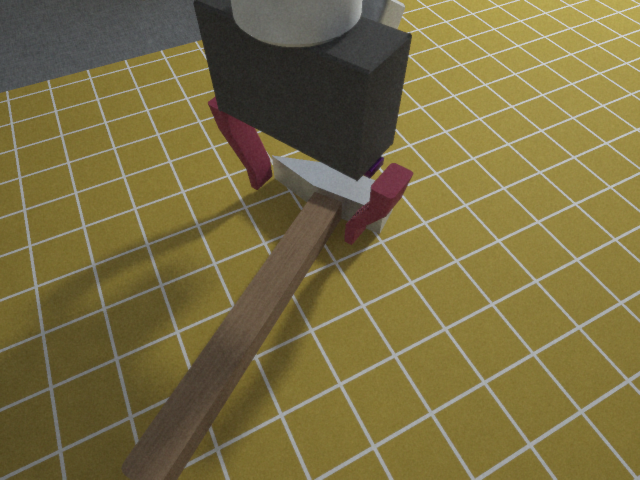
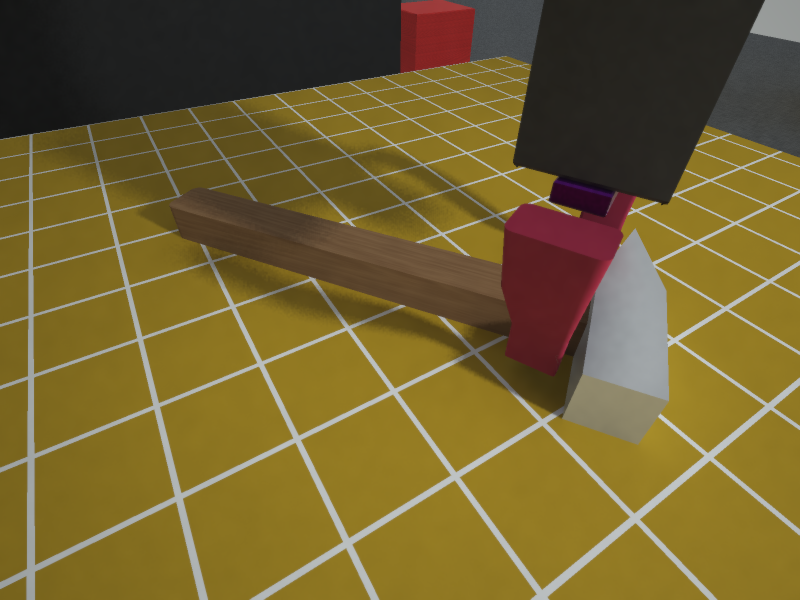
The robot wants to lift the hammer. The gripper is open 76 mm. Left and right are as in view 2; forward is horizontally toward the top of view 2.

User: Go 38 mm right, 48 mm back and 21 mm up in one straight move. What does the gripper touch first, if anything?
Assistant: The hammer
